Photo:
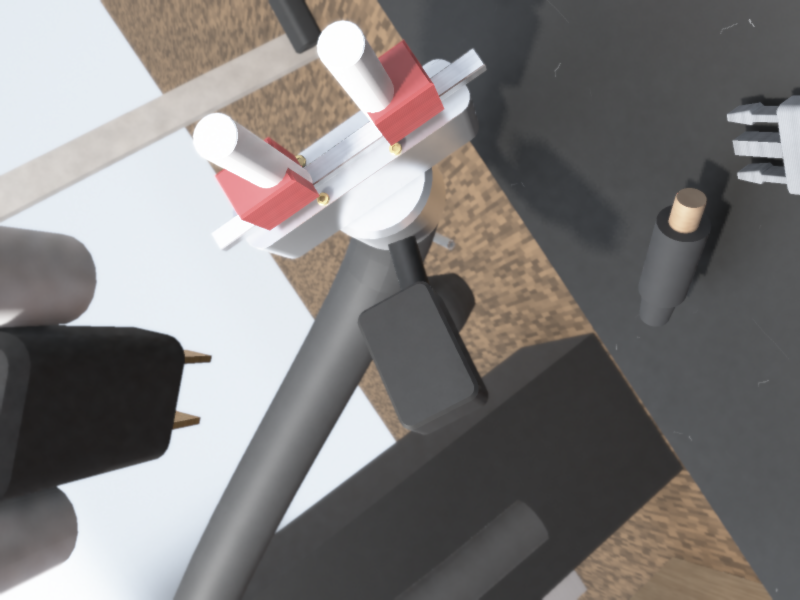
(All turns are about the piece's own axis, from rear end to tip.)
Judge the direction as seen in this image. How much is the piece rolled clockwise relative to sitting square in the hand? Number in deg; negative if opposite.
5

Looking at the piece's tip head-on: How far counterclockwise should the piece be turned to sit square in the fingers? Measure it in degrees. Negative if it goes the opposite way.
-5
